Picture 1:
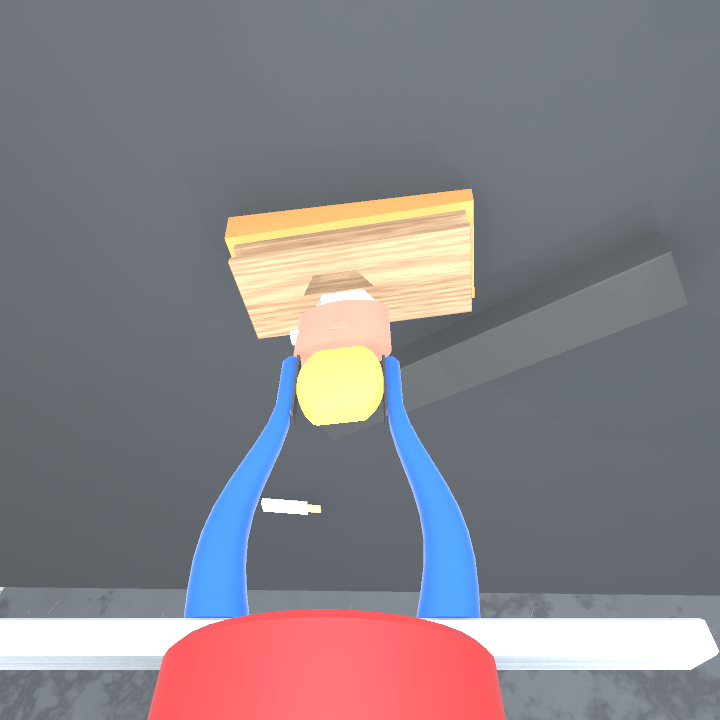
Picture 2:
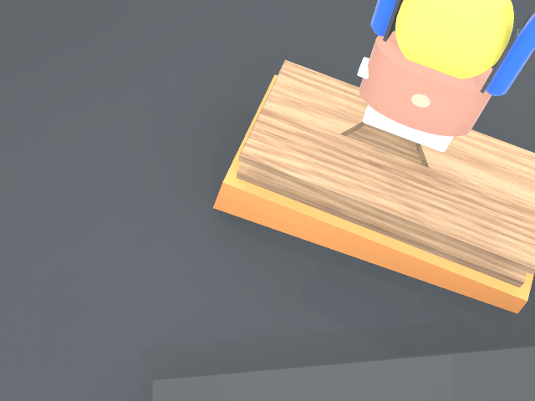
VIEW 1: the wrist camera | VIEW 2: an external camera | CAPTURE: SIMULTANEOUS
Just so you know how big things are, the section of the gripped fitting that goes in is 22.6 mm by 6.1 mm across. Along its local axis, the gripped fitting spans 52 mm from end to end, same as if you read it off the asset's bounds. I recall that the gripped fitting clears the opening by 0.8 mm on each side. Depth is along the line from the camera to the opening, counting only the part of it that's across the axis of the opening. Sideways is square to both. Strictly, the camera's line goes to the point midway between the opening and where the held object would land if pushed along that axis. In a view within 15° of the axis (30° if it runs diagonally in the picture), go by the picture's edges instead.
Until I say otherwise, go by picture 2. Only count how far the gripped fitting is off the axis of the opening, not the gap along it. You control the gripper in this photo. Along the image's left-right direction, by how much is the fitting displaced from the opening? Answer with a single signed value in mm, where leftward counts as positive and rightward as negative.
-3 mm

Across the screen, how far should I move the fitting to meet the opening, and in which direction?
3 mm to the left

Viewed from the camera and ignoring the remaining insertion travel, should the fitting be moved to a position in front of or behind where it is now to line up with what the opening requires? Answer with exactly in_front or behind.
behind
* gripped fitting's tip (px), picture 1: (344, 298)
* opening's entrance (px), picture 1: (336, 281)
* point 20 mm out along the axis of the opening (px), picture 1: (333, 316)
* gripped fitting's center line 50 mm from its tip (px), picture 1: (339, 409)
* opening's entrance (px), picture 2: (388, 139)
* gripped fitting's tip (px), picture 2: (405, 128)
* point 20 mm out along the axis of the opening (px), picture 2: (407, 97)
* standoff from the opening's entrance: 9 mm
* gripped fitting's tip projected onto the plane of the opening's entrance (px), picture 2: (397, 147)
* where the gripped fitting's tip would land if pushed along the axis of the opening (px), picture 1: (345, 283)

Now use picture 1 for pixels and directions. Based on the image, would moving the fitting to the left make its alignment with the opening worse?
No

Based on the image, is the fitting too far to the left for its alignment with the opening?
No
